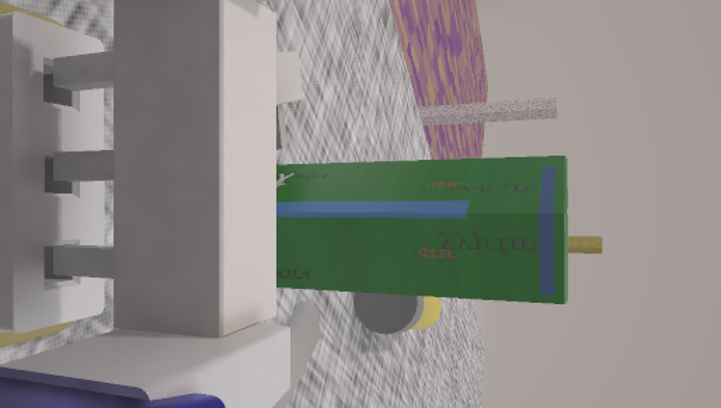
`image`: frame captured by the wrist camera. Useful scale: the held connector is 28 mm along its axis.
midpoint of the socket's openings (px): [62, 174]
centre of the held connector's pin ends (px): [64, 167]
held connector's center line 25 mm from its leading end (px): [232, 162]
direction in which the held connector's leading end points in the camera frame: [-0.92, 0.00, 0.40]
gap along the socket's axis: 2.4 mm
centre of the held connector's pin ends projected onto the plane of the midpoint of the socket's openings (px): [50, 167]
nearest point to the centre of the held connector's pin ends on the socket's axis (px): [76, 174]
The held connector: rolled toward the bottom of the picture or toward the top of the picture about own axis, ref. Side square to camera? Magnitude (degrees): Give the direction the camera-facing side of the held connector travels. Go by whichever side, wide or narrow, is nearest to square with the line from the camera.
up, 4 degrees
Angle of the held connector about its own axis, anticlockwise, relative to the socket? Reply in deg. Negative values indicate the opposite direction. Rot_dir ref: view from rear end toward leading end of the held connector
0
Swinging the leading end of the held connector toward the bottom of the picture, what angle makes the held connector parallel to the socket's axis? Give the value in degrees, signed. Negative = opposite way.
0
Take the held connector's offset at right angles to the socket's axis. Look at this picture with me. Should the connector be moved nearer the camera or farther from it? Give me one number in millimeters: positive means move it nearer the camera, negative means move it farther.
-2.0 mm
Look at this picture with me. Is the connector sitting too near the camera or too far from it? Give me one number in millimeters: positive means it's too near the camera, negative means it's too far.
+2.0 mm
